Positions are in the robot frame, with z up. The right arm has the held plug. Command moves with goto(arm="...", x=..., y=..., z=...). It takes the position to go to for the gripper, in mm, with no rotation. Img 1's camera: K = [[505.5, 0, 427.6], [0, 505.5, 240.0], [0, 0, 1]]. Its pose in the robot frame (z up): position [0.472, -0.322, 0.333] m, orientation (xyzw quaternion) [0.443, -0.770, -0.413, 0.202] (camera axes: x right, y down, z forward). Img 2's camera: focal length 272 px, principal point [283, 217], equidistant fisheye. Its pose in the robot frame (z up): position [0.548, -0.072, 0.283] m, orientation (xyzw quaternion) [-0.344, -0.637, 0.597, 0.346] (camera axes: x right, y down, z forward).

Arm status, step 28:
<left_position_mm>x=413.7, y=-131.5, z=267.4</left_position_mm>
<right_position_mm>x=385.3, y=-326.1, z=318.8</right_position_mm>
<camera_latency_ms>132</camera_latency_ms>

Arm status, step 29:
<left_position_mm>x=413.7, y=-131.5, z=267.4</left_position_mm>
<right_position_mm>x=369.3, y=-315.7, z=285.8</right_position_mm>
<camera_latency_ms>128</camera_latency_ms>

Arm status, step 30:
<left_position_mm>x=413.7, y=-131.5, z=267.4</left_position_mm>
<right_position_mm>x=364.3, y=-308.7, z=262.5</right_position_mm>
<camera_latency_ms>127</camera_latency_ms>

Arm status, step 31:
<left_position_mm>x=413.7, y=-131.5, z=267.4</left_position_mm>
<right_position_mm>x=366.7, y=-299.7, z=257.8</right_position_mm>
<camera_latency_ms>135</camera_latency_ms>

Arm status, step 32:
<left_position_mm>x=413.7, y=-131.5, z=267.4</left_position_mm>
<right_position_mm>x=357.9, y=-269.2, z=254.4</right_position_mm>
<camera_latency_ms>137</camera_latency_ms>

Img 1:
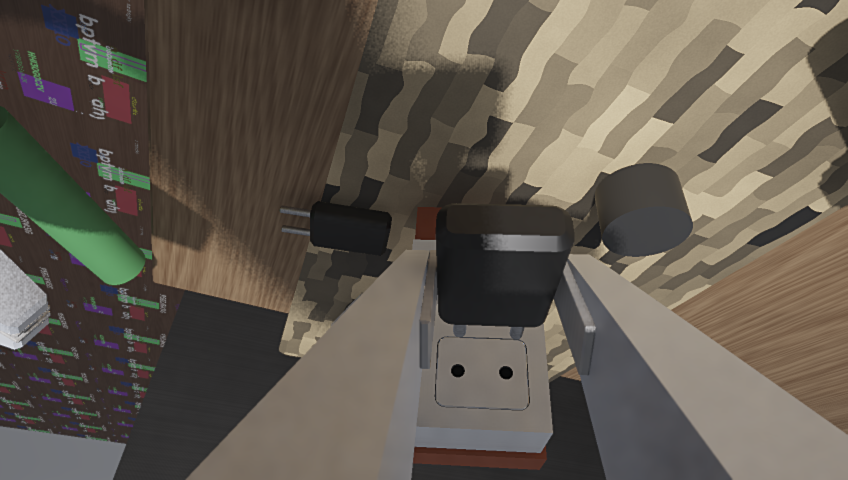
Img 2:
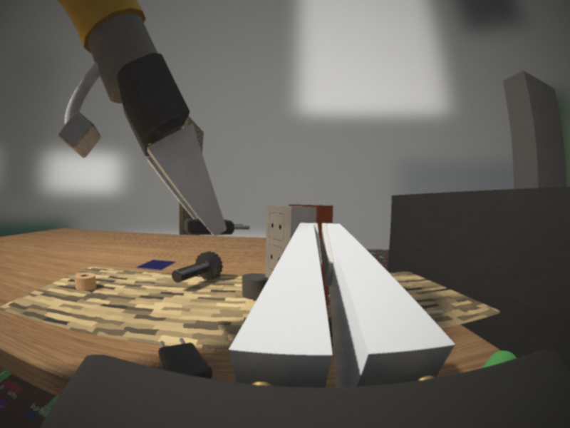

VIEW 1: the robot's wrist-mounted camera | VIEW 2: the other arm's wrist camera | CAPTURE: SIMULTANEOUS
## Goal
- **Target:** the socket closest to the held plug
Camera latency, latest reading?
137 ms
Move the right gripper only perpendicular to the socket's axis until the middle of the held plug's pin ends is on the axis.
goto(arm="right", x=357.9, y=-269.2, z=254.4)
